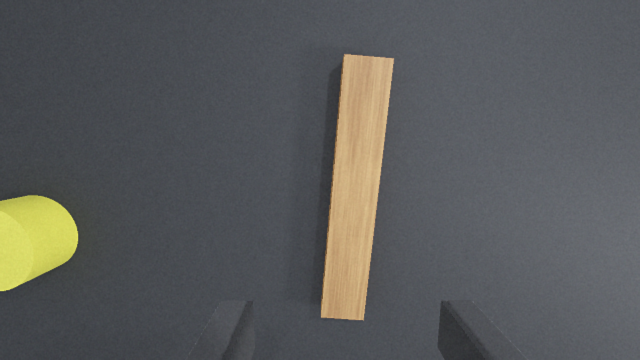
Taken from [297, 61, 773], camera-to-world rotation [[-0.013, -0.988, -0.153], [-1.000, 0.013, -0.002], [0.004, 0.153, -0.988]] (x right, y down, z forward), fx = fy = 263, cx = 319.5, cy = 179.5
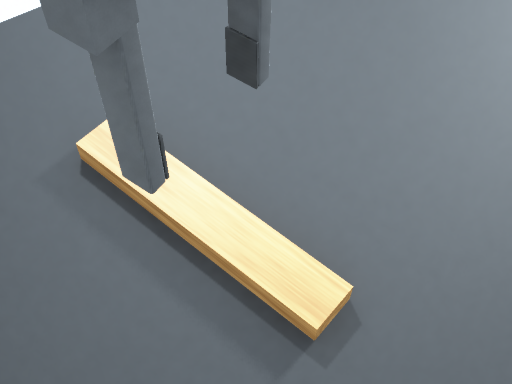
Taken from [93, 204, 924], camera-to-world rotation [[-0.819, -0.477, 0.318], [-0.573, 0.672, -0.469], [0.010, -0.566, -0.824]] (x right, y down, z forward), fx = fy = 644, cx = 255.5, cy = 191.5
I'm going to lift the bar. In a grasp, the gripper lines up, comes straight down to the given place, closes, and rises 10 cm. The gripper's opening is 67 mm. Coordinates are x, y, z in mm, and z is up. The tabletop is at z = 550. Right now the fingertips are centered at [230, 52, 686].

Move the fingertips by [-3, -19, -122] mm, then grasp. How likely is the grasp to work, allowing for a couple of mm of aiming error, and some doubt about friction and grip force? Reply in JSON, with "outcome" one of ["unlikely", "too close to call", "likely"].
{"outcome": "too close to call"}
